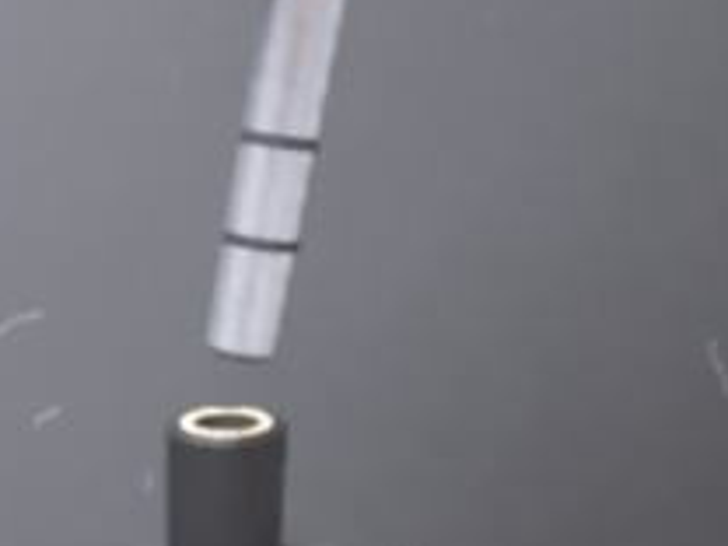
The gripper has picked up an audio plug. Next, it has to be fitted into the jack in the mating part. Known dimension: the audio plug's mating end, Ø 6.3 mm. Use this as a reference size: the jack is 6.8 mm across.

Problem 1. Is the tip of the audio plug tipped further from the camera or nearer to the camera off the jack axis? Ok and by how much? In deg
nearer, 4°

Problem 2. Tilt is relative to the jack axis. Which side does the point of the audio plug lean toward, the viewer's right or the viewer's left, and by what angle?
The viewer's left, 9°

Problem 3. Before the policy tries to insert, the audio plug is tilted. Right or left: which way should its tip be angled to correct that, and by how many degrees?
Right, 9 degrees

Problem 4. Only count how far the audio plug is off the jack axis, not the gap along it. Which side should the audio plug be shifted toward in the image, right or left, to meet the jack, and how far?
Left, 1.1 mm

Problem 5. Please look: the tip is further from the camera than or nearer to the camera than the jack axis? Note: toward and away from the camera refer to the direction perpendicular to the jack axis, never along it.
nearer

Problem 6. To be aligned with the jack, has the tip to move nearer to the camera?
no

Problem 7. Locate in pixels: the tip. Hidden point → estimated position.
[240, 358]

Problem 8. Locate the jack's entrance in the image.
[226, 422]

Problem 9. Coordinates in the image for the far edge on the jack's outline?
[226, 411]

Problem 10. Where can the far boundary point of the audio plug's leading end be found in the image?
[239, 353]

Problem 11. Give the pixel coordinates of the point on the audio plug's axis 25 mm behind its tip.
[301, 24]

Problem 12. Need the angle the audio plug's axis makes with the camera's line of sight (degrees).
80°

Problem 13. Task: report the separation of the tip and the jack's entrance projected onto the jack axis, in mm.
8.3 mm

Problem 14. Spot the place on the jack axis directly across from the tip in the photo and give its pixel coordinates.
[228, 333]

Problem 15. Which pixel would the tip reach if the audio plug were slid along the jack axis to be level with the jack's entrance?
[237, 452]

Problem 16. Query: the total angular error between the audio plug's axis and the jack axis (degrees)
10°
